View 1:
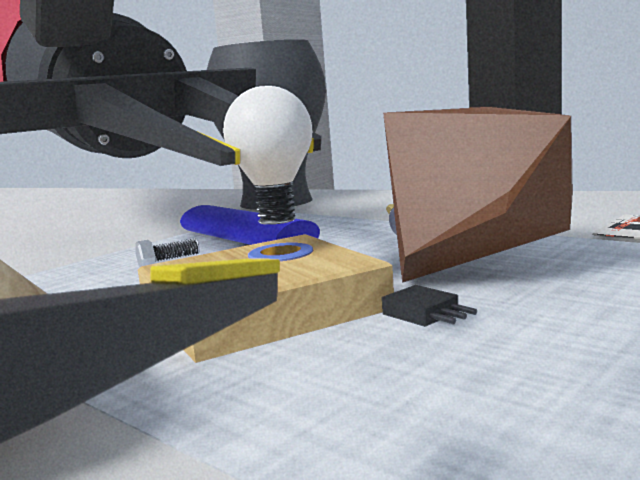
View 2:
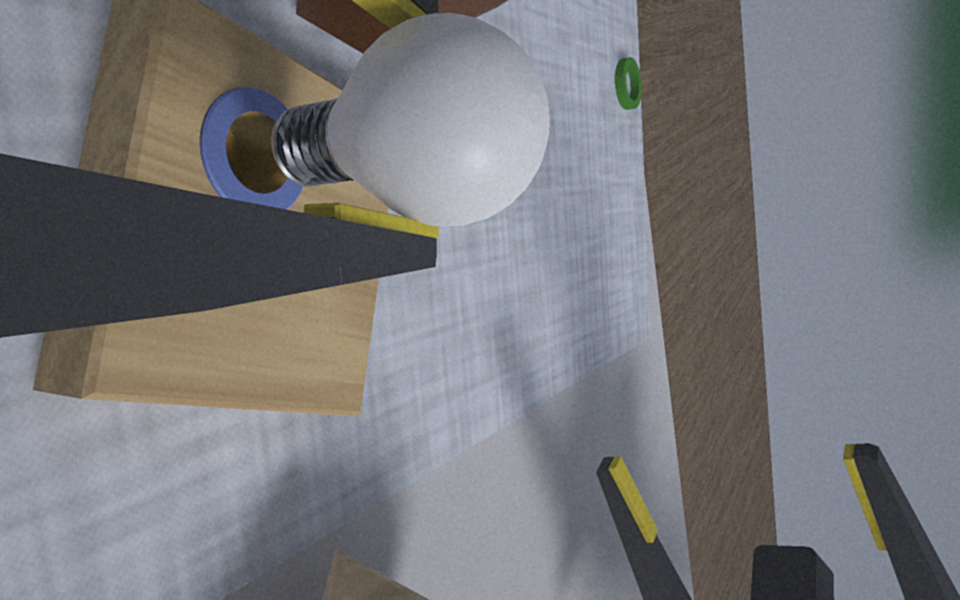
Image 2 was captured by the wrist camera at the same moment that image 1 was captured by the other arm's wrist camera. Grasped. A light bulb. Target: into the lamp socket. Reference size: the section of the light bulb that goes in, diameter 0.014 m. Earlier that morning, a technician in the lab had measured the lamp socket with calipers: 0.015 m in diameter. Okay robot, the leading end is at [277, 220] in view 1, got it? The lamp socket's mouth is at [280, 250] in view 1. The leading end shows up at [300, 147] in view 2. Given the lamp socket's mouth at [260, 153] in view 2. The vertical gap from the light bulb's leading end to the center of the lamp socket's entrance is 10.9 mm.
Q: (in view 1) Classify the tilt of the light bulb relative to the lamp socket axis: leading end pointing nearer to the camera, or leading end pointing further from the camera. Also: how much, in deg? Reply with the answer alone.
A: Nearer, 1°

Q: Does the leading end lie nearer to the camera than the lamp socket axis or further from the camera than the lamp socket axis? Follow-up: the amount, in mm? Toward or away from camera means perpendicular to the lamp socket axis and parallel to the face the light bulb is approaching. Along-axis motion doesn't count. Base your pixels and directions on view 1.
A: 0.0 mm
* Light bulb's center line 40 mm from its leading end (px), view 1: [265, 107]
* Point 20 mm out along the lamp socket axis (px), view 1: [275, 195]
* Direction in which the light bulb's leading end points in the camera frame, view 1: [0.08, 0.97, 0.22]
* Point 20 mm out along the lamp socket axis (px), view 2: [338, 141]
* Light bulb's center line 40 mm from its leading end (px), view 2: [491, 116]
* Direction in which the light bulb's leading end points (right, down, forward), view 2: [-0.83, -0.01, 0.56]
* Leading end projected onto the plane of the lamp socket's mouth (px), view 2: [259, 153]
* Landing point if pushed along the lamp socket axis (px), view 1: [280, 250]
